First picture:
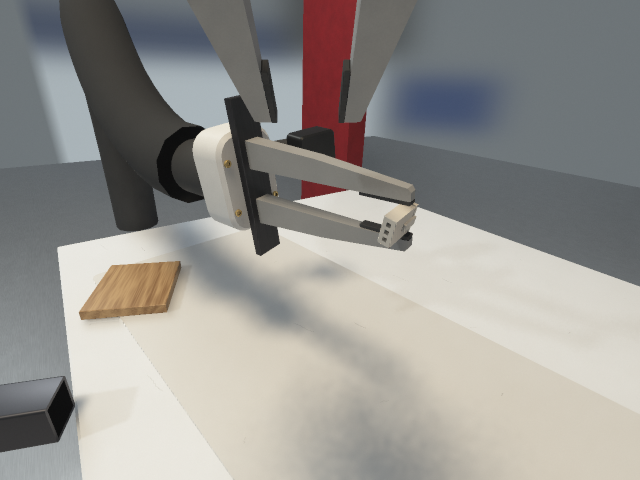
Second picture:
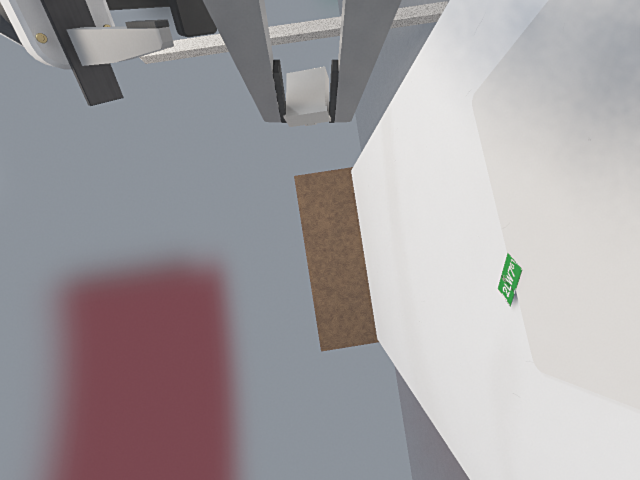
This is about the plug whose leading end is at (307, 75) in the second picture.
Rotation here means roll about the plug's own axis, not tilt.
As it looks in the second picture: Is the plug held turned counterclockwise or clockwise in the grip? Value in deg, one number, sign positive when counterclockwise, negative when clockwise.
14
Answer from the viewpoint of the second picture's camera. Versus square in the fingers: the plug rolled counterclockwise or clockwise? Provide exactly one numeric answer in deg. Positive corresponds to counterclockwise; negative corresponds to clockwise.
14
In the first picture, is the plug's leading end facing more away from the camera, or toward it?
Toward
